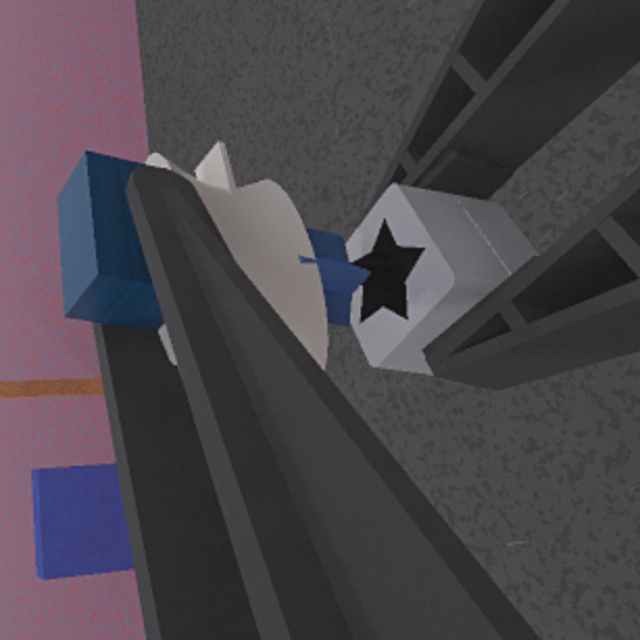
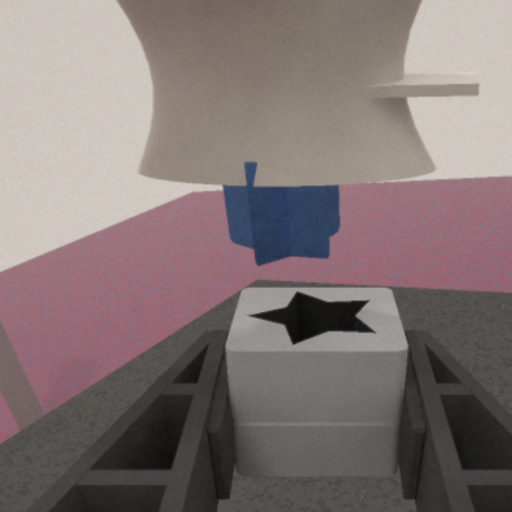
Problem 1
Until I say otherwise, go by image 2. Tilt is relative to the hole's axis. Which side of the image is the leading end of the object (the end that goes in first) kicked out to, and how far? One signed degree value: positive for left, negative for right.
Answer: -3°

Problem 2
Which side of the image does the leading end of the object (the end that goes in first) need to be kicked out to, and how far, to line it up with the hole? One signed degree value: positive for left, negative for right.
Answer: 3°

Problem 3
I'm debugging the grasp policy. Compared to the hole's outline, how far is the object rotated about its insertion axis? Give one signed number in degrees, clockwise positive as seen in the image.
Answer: 10°

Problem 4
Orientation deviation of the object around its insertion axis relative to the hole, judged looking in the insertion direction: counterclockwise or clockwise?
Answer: clockwise

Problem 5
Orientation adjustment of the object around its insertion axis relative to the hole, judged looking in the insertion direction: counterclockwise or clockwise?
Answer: counterclockwise

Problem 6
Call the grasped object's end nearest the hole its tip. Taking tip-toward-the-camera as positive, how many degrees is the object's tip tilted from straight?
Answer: -5 degrees

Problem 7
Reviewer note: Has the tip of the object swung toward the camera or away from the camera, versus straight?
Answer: The tip has swung 5° away from the camera.

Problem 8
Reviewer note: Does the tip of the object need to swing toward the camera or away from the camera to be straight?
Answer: The tip needs to swing 5° toward the camera.

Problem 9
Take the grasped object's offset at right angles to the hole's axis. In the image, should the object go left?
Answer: No

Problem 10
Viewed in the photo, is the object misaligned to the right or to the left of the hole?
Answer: Left
